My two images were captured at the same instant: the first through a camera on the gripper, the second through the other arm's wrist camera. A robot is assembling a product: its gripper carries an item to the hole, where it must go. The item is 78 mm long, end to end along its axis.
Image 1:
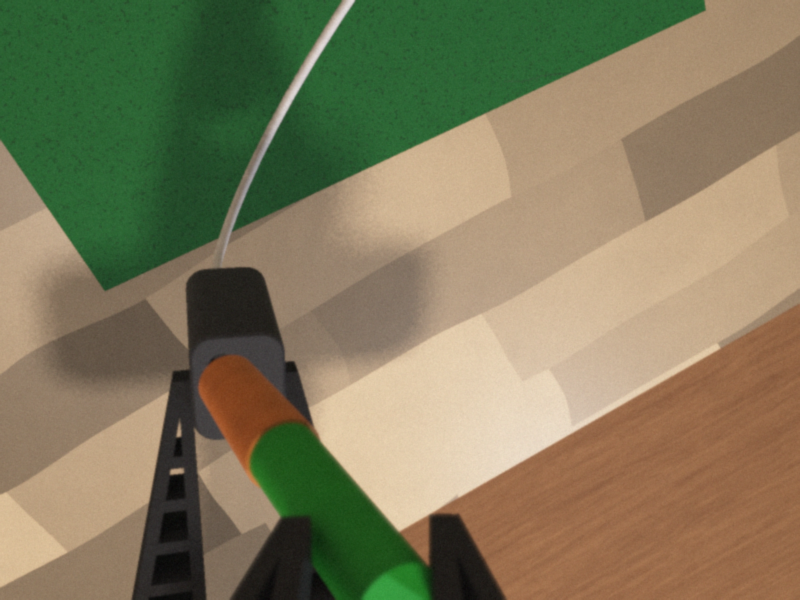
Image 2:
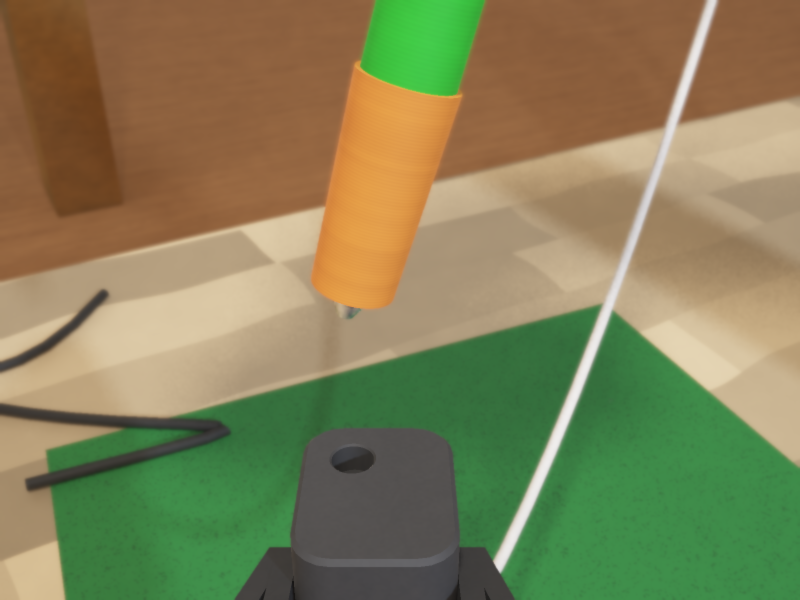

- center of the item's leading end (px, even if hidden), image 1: (220, 372)
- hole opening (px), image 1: (222, 366)
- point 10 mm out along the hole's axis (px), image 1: (224, 386)
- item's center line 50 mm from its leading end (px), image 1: (315, 496)
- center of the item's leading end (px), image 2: (345, 315)
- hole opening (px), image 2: (352, 458)
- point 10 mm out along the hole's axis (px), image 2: (350, 403)
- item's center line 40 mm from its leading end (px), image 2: (417, 48)
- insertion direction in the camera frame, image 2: [0.00, 0.88, 0.47]
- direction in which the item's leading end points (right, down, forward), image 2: [-0.26, 0.86, 0.44]
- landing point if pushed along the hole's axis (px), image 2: (348, 422)
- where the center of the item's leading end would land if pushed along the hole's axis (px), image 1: (216, 333)
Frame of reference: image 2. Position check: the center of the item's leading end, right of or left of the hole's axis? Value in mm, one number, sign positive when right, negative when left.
-0.4
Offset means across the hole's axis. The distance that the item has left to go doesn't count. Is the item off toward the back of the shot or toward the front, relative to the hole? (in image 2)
Toward the back
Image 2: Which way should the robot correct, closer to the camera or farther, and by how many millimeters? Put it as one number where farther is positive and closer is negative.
-8.9 mm
